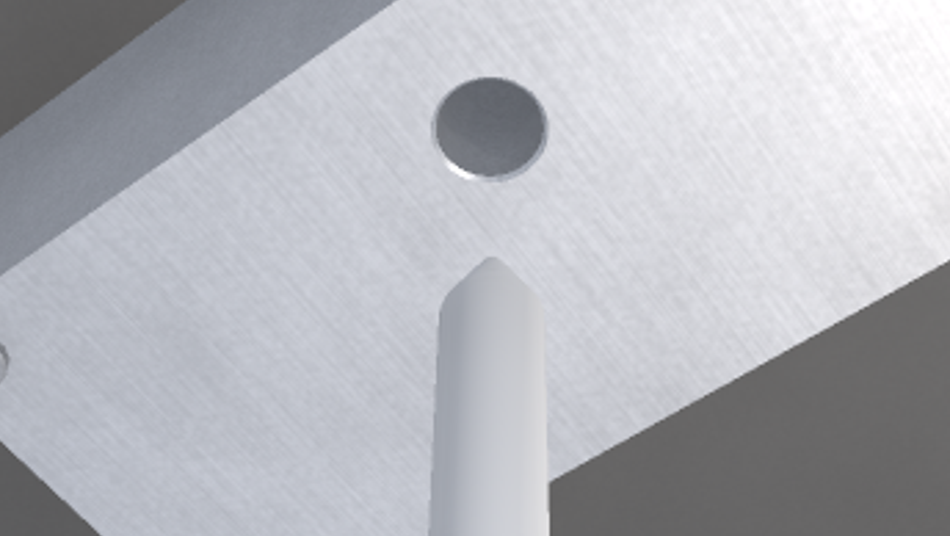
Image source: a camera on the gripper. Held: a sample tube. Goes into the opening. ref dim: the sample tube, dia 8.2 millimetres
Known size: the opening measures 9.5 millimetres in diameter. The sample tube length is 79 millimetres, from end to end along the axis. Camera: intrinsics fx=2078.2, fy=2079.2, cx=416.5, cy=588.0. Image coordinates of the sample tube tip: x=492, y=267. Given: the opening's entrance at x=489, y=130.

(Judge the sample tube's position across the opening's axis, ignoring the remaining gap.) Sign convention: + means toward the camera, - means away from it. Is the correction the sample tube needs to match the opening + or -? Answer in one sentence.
The correction is +.

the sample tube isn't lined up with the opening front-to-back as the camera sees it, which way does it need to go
forward, toward the camera

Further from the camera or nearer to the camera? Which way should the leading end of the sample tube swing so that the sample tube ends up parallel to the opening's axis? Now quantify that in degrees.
0.0°
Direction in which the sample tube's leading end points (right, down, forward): [0.03, -0.65, 0.76]
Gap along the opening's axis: 20.8 mm
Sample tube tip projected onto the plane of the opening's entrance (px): x=494, y=141
